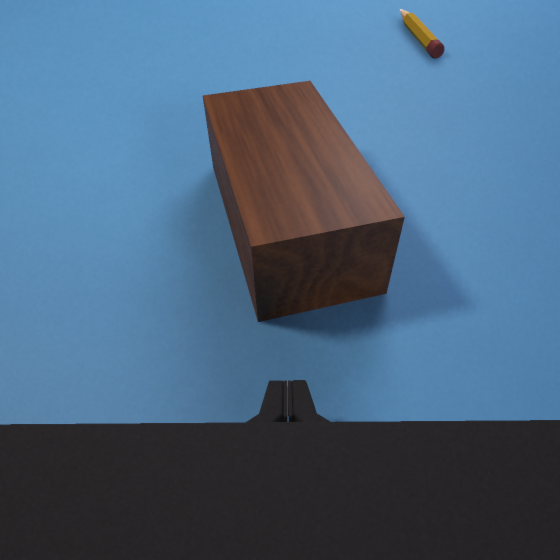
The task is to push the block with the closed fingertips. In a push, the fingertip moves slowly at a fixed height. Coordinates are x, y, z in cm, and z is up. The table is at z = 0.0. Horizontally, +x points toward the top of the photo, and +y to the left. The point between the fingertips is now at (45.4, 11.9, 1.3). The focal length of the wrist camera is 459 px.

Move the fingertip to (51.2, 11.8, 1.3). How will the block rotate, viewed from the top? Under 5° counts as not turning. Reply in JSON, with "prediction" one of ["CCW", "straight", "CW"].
{"prediction": "straight"}
